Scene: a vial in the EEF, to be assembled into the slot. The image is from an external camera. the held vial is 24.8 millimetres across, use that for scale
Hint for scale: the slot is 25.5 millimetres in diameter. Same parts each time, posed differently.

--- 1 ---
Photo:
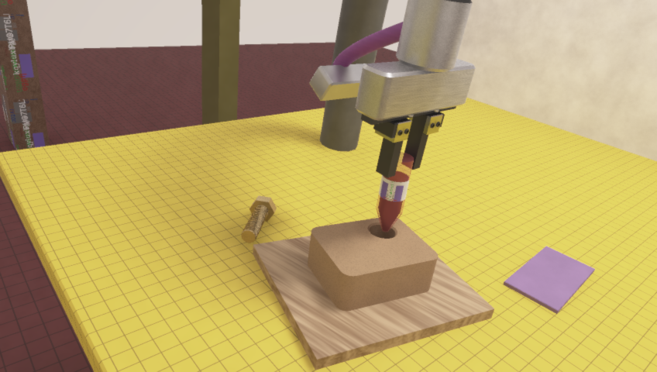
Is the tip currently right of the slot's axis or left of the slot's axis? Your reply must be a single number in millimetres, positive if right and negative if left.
2.3

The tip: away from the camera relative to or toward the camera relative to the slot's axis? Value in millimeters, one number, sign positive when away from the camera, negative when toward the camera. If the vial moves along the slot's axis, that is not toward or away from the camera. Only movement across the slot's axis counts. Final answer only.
-0.4

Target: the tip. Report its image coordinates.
x=385, y=230

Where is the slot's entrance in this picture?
x=382, y=230

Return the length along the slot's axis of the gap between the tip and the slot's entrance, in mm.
0.7 mm

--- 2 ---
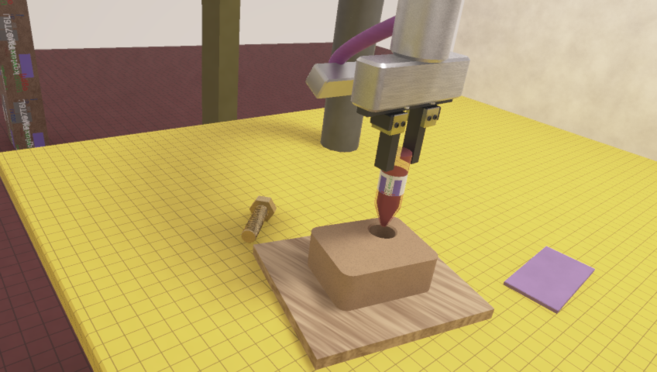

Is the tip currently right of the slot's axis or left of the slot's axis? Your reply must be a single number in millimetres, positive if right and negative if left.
-0.2

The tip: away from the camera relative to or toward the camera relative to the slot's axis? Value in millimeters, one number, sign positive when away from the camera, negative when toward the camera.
0.2

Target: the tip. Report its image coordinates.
x=383, y=225

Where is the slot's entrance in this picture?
x=382, y=230

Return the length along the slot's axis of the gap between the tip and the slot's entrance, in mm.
5.4 mm

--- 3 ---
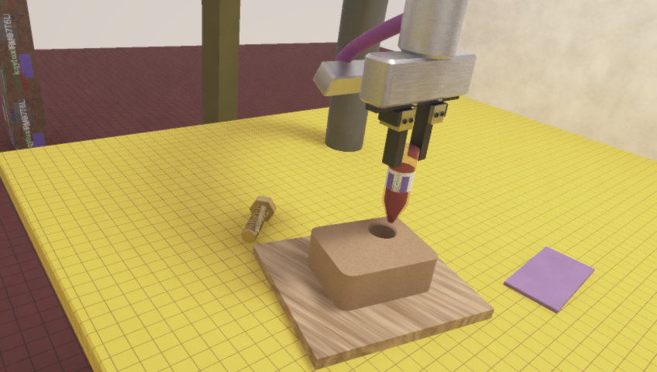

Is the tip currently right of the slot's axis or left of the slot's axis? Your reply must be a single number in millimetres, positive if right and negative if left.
5.9

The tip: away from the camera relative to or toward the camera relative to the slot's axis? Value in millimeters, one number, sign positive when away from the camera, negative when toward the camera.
4.9

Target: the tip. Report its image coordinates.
x=390, y=222

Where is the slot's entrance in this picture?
x=382, y=230

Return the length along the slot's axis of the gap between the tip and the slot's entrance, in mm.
7.8 mm

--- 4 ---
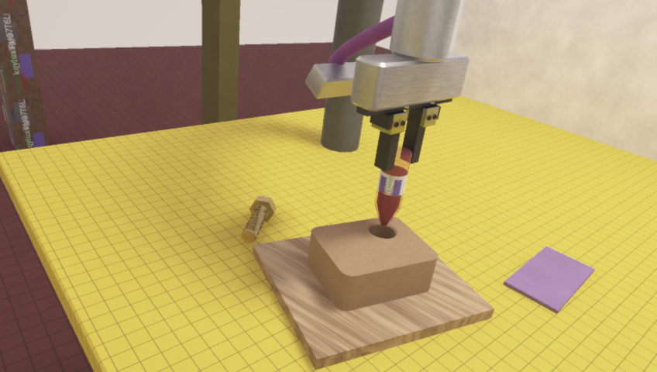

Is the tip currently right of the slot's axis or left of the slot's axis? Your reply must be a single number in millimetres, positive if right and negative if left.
0.0

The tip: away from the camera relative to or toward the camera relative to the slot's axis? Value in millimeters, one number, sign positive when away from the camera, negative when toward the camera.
0.0

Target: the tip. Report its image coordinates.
x=383, y=225

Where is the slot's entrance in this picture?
x=382, y=230

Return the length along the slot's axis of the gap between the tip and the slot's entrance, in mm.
5.6 mm

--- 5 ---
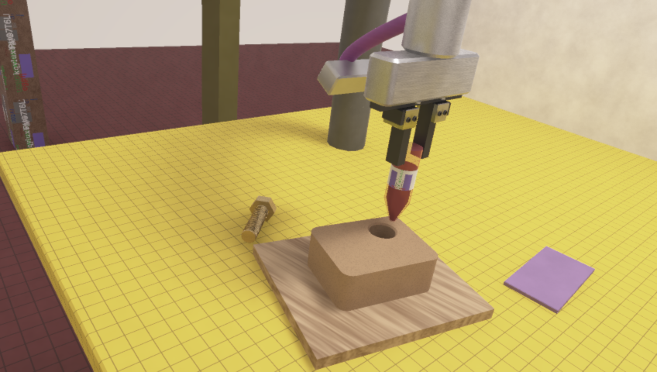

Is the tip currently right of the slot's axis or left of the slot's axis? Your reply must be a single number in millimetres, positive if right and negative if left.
7.1

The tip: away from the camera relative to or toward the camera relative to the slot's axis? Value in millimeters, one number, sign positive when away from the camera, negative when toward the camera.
9.1

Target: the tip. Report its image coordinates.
x=392, y=220

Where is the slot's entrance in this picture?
x=382, y=230

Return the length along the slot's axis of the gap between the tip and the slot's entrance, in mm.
7.8 mm

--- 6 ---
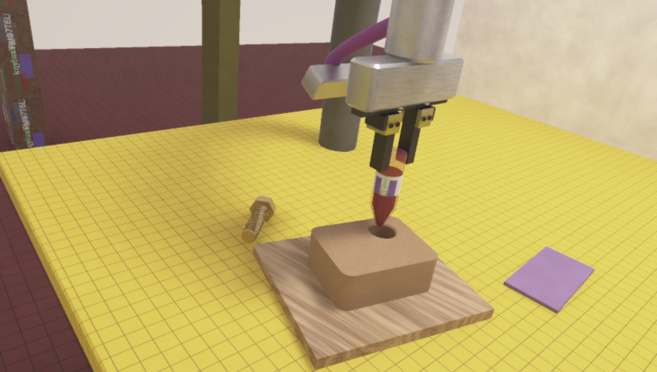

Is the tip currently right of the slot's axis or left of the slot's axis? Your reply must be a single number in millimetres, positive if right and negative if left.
-4.1

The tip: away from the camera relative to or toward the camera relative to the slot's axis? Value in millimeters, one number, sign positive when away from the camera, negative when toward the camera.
0.6

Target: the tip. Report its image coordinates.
x=379, y=225

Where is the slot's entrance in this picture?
x=382, y=230

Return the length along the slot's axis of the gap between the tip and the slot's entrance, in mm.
3.7 mm
